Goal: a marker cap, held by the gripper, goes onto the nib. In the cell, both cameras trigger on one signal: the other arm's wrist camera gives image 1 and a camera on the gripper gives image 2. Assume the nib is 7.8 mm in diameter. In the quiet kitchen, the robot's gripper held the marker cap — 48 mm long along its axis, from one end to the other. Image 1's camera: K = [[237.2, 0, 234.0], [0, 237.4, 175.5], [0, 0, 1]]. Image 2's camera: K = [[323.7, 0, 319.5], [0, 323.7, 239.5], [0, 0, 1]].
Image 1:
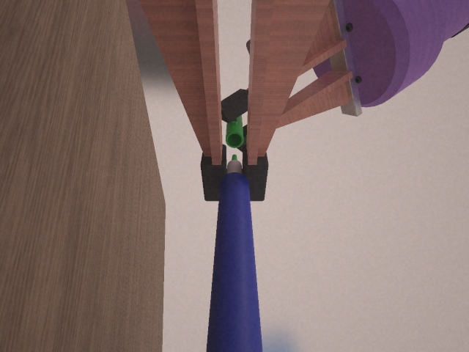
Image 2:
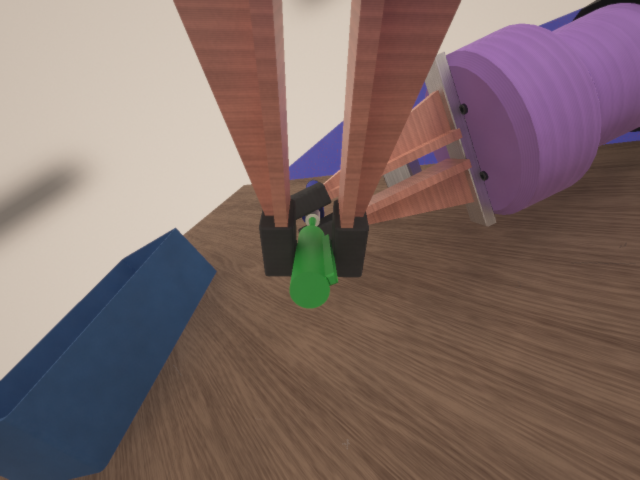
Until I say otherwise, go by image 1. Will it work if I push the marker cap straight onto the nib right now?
Yes. It's lined up and straight, so slide it straight on.
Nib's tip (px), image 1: (234, 156)
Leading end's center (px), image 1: (234, 140)
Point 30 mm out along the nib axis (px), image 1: (234, 132)
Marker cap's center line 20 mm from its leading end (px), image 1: (234, 126)
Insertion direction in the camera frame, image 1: [0.00, 0.57, -0.82]
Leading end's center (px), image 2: (311, 237)
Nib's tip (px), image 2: (312, 225)
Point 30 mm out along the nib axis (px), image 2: (311, 246)
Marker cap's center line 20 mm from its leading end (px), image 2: (310, 254)
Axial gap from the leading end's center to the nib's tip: 19 mm
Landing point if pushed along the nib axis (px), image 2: (312, 225)
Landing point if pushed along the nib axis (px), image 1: (234, 156)
